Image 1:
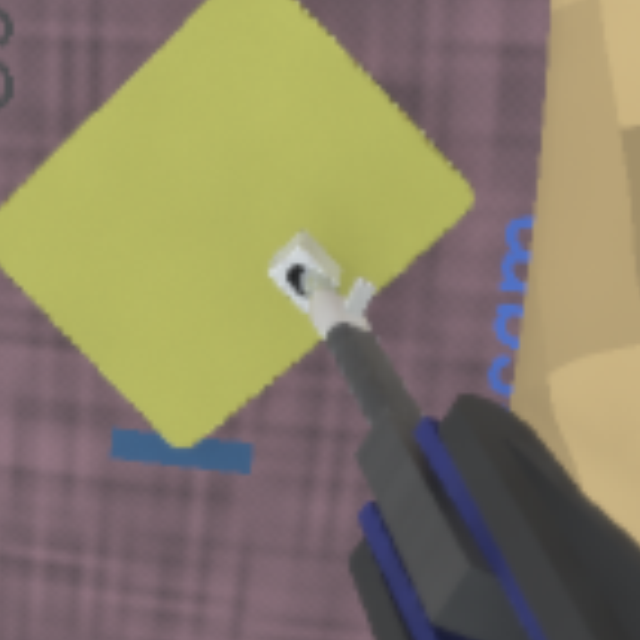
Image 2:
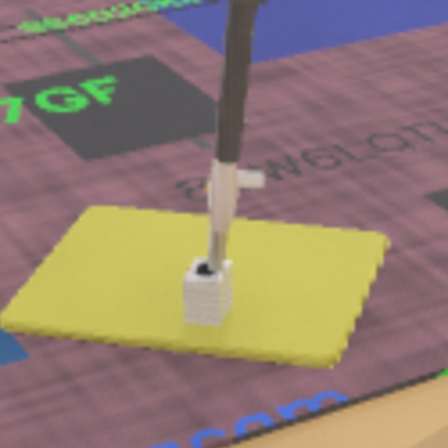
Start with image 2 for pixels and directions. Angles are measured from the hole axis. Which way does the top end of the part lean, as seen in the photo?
Right
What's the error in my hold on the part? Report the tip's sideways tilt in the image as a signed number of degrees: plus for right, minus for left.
-7°
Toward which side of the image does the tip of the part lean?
Left
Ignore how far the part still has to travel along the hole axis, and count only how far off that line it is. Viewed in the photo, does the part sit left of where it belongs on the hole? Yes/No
No
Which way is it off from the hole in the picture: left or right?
Right
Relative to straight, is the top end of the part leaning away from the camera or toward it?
It leans 13 degrees toward the camera.
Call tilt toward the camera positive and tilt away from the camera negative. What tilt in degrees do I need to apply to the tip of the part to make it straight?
+13°
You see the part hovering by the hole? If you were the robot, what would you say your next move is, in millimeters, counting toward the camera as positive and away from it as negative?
-1 mm
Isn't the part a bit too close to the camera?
Yes
